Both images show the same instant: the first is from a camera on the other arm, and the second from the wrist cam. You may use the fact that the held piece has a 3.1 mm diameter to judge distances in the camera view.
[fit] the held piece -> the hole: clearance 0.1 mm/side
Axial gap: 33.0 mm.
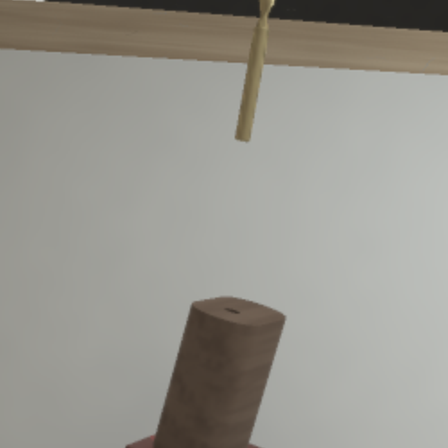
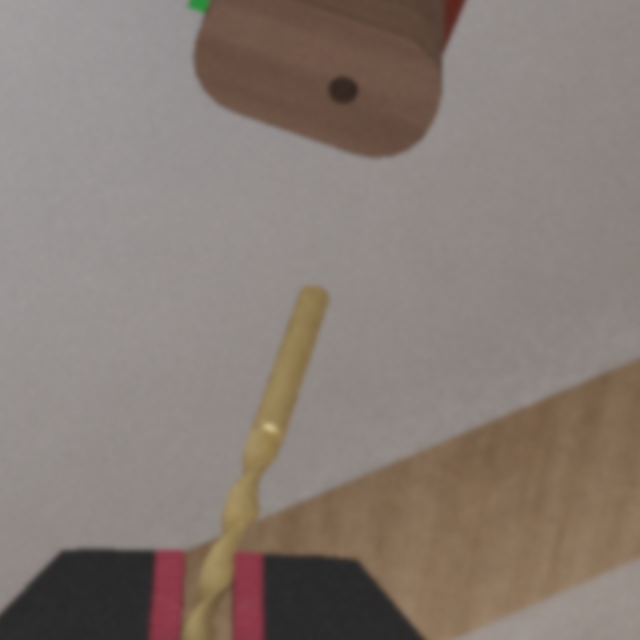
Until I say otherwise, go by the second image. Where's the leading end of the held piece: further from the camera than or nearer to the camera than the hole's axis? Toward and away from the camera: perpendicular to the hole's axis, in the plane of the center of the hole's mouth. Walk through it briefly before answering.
The second image: leading end at (314, 295), hole at (343, 90)
The first image: leading end at (242, 141), hole at (231, 310)
Let g be the gap along the axis, d the offset away from the second image's camera, and s the offset to the right in the second image
s ≈ 0.1 mm
In the second image it looks 19.7 mm out along the axis: 0.4 g + 0.92 d = 19.7
In the first image it looks 32.5 mm out along the axis: 0.98 g + 0.02 d - 0.19 s = 32.5
Solving: g = 33.0 mm, d = 7.0 mm
=> further

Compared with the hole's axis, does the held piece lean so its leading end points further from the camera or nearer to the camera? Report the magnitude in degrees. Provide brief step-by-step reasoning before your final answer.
Leading end at (314, 295)
30 mm back along its center line: (244, 502)
If it were straight, that would be at (288, 477)
The difference has a component of 33.4 px further from the camera
At about 9.59 px/mm, that's 33.4 / 9.59 = 3.5 mm
Its tail end leans asin(3.5 / 30) = 7° that way, so its leading end points nearer to the camera
=> nearer, 7°

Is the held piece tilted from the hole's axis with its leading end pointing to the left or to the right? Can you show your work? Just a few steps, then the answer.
Leading end at (314, 295)
30 mm back along its center line: (244, 502)
If it were straight, that would be at (288, 477)
The difference has a component of 40.5 px to the left
At about 12.01 px/mm, that's 40.5 / 12.01 = 3.4 mm
Its tail end leans asin(3.4 / 30) = 7° that way, so its leading end points to the right
=> right
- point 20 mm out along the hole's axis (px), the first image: (259, 215)
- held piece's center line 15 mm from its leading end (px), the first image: (255, 63)
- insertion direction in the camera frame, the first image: [-0.27, 0.92, 0.28]
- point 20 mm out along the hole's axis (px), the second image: (331, 169)
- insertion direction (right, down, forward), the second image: [0.13, -0.57, 0.81]
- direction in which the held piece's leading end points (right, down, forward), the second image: [0.25, -0.64, 0.73]
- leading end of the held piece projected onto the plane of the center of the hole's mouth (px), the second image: (335, 150)
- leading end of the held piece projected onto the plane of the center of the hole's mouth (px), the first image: (198, 300)

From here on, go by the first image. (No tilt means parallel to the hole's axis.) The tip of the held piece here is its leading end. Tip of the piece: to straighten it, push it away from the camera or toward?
Away

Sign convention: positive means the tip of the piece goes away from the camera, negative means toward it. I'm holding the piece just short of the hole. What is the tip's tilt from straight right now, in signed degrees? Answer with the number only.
-7
